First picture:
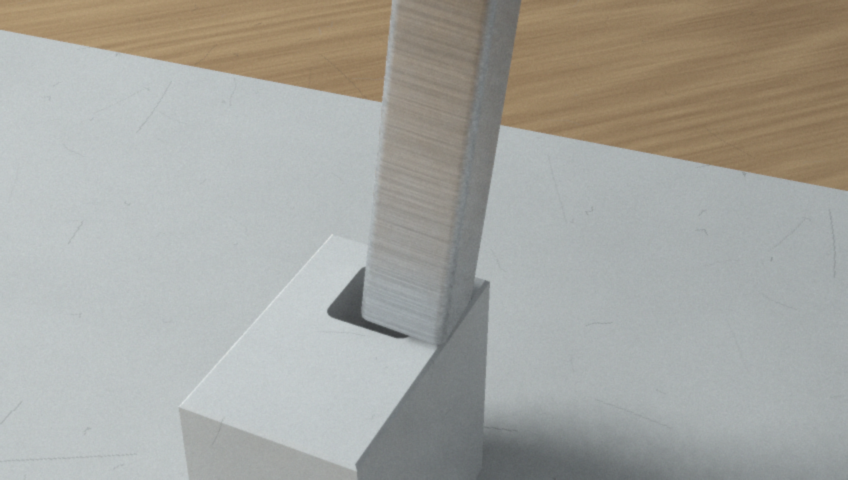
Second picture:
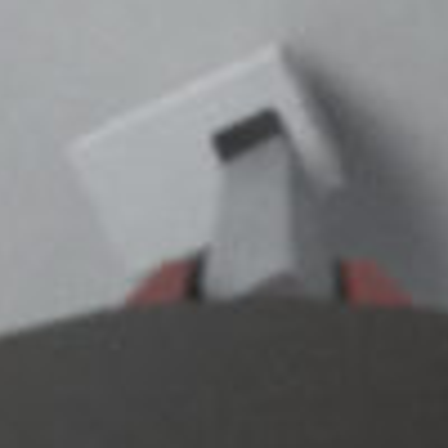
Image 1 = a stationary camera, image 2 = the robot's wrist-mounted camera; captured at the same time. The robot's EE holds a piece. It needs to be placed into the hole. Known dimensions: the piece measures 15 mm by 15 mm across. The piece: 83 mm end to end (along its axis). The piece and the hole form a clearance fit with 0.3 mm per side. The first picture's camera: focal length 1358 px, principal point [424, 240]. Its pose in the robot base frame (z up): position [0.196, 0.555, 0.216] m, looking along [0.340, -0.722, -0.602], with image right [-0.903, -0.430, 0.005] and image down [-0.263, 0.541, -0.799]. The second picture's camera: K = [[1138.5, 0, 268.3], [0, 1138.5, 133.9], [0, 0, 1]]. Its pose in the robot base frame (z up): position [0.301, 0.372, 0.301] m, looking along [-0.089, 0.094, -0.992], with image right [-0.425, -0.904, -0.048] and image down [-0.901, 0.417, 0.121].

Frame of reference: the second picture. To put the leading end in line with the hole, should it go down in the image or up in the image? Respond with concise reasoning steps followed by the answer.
Leading end at [269, 180], hole at [257, 153]
Gap along the axis ≈ 1.4 mm
Pushed straight in, it lands at [269, 179]
Its miss has a component of 26.1 px down in the image
Scale that way ≈ 4.81 px/mm
Offset = 26.1 / 4.81 = 5.4 mm
Final answer: up

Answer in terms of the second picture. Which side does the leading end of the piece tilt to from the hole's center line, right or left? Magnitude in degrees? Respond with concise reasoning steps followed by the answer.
Leading end at [269, 180]
50 mm back along its center line: [269, 259]
If it were straight, that would be at [254, 231]
The difference has a component of 14.7 px right
At about 6.19 px/mm, that's 14.7 / 6.19 = 2.4 mm
Its tail end leans asin(2.4 / 50) = 3° that way, so its leading end points left
Final answer: left, 3°

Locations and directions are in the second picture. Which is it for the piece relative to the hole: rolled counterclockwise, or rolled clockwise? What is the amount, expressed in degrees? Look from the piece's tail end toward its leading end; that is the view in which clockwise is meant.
counterclockwise, 3°

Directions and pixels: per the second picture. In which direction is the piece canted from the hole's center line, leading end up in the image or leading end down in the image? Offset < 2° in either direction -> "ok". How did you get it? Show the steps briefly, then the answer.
Leading end at [269, 180]
50 mm back along its center line: [269, 259]
If it were straight, that would be at [254, 231]
The difference has a component of 28.9 px down in the image
At about 6.08 px/mm, that's 28.9 / 6.08 = 4.8 mm
Its tail end leans asin(4.8 / 50) = 6° that way, so its leading end points up in the image
Final answer: up

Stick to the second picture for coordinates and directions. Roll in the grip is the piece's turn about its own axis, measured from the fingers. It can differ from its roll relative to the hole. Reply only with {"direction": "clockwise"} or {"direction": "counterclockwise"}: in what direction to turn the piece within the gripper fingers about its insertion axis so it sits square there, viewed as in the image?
{"direction": "clockwise"}

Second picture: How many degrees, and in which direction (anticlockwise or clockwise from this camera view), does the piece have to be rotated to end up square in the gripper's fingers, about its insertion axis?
28°, clockwise

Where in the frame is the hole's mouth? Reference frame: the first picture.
[385, 300]

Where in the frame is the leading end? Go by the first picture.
[417, 304]

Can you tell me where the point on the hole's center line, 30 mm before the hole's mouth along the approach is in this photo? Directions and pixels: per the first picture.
[382, 151]

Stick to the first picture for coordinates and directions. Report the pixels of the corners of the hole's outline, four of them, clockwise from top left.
[365, 262], [446, 287], [406, 341], [322, 314]

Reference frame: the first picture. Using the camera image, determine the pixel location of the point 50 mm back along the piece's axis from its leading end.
[451, 46]

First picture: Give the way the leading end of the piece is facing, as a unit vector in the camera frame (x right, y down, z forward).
[-0.10, 0.77, 0.63]

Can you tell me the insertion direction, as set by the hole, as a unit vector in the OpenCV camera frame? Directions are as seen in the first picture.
[-0.01, 0.80, 0.60]

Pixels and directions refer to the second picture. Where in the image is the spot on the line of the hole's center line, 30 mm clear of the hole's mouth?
[247, 176]

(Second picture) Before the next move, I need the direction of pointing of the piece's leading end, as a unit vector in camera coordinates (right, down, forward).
[0.00, -0.21, 0.98]

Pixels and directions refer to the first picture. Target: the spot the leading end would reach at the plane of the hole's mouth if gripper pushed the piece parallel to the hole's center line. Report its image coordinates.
[416, 311]

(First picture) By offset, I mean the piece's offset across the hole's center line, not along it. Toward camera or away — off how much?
2.7 mm toward the camera.
